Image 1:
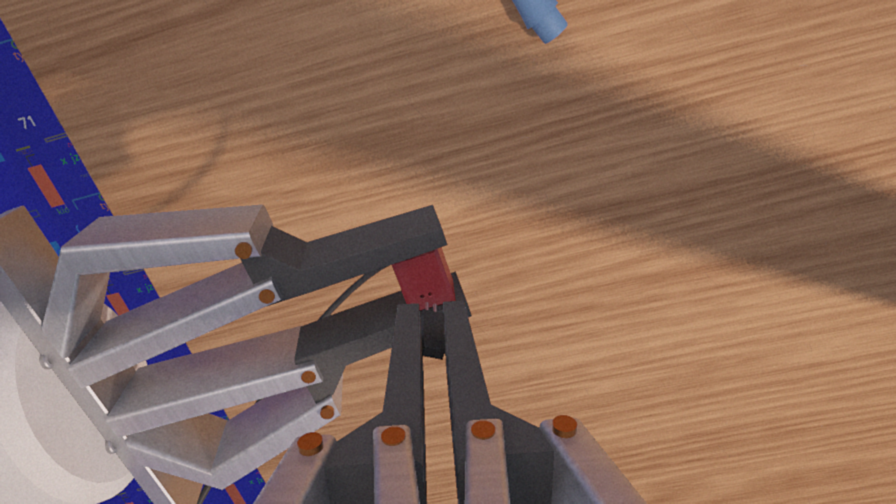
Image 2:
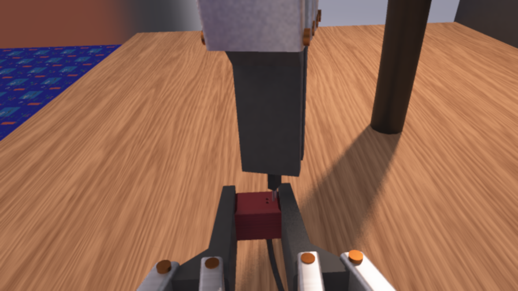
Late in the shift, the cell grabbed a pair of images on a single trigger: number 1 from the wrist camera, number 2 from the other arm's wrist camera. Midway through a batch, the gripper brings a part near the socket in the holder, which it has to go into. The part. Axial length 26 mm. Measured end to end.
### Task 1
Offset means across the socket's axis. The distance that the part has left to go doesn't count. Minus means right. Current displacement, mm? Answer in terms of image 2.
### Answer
-3.2 mm

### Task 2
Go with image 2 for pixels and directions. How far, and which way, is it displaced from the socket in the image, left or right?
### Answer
3.2 mm right

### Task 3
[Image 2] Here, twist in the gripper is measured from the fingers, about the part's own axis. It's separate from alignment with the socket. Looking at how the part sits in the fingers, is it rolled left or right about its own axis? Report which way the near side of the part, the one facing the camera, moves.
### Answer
left

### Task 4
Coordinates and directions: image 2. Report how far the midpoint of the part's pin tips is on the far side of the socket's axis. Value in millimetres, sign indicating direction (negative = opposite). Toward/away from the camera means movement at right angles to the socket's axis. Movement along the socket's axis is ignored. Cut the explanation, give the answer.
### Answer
0.6

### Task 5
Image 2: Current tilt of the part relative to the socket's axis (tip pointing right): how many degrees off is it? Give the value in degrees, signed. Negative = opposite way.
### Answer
-0.6

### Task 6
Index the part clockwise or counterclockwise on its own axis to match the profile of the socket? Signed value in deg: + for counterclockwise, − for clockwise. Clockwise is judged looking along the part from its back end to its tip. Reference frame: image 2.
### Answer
32.3

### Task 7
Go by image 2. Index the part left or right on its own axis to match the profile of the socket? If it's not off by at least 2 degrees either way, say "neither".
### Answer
right
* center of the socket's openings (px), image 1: x=426, y=295
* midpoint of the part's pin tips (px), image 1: x=430, y=304
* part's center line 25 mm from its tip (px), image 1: x=433, y=351
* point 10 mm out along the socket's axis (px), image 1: x=426, y=312
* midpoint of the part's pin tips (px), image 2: x=274, y=199
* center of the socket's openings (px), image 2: x=267, y=200
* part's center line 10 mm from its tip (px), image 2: x=274, y=180
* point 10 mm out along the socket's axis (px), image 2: x=266, y=181
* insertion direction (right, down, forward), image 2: [0.04, 0.88, 0.47]
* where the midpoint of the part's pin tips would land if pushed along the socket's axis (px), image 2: x=274, y=199
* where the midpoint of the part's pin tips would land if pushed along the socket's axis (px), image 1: x=430, y=303
